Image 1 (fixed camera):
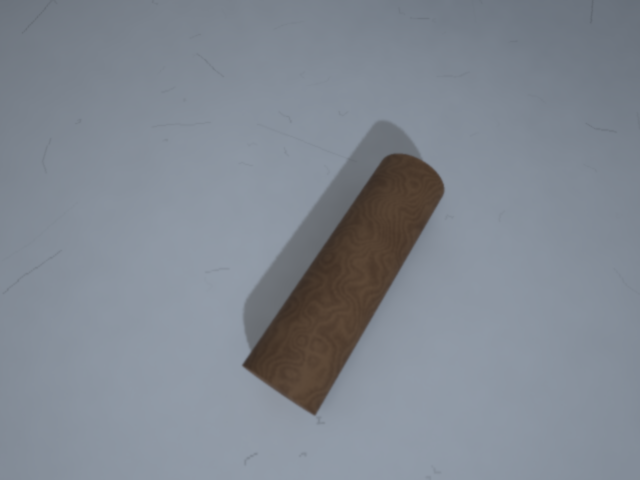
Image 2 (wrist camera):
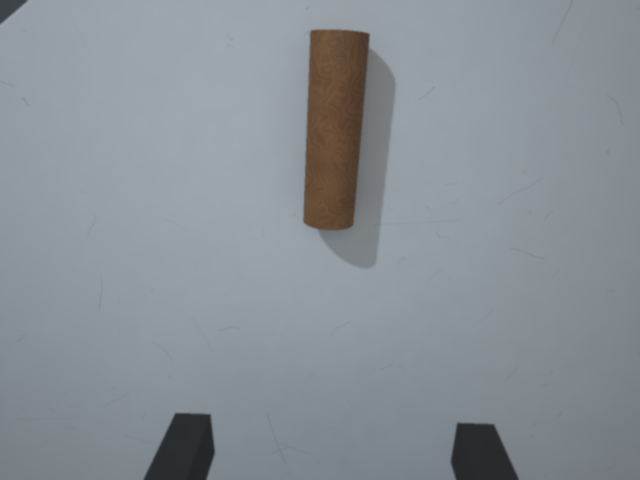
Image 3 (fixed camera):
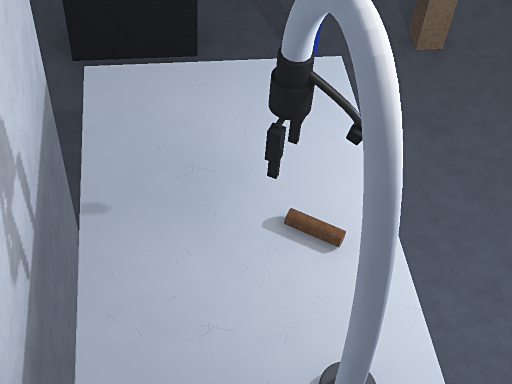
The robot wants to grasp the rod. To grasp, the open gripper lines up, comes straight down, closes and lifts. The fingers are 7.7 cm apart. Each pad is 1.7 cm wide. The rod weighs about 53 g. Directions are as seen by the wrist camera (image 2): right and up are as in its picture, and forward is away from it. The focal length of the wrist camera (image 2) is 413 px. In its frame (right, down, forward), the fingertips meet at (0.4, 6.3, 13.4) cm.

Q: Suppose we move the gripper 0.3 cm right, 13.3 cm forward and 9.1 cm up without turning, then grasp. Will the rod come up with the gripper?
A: Yes.
